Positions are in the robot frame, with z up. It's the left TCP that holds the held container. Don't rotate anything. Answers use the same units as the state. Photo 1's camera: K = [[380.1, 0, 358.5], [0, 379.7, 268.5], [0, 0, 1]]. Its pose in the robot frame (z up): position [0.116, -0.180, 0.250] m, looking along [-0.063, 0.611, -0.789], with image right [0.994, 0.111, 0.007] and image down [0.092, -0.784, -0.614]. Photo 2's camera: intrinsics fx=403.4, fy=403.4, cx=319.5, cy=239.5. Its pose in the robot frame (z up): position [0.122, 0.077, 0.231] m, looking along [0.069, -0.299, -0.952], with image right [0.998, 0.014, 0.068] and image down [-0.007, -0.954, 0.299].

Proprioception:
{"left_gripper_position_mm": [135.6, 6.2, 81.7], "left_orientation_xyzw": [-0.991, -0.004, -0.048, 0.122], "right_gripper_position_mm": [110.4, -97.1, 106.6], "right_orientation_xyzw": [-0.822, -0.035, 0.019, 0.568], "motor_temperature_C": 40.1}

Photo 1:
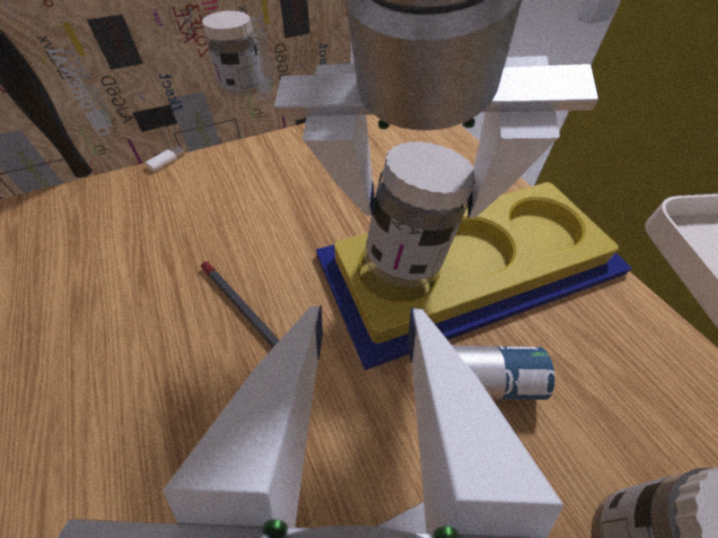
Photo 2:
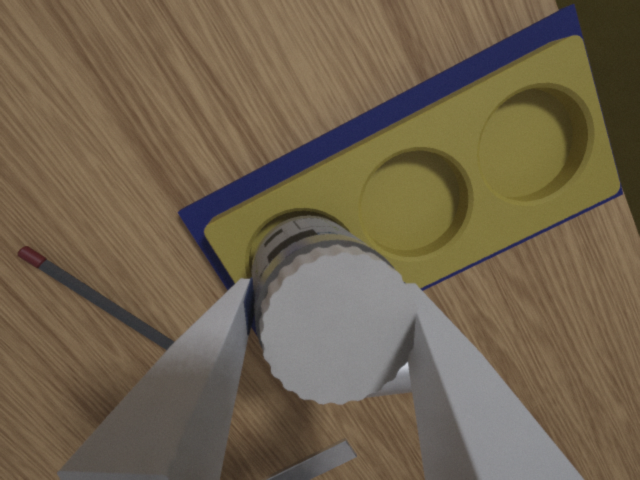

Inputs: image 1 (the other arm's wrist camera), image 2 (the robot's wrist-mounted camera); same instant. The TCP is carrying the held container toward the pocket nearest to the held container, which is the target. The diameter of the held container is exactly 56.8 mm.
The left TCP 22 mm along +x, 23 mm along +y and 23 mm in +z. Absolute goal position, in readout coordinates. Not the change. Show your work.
Now at [135.6, 6.2, 81.7]
Move by [22.0, 23.0, 23.0]
x: 135.6 + 22.0 = 157.6
y: 6.2 + 23.0 = 29.2
z: 81.7 + 23.0 = 104.7
=> [157.6, 29.2, 104.7]
